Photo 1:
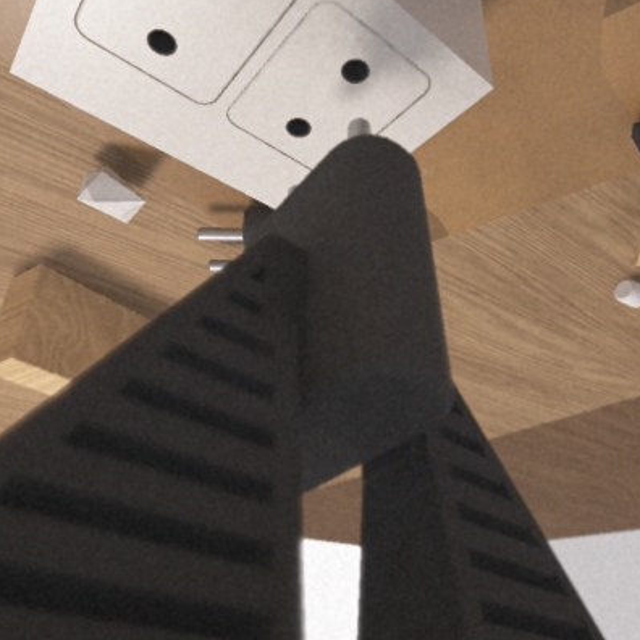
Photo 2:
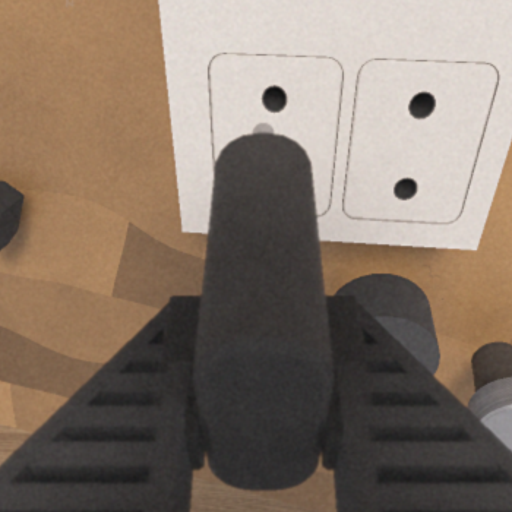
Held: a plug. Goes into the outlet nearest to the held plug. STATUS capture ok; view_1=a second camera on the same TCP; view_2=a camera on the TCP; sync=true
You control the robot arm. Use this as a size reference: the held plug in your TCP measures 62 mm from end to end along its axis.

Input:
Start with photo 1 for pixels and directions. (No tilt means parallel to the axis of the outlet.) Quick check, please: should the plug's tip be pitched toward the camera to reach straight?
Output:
Yes
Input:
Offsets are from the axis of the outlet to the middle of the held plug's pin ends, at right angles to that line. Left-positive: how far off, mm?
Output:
-1 mm
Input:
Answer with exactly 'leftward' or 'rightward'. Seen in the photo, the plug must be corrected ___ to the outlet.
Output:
leftward
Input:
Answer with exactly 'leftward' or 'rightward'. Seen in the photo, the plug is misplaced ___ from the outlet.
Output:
rightward
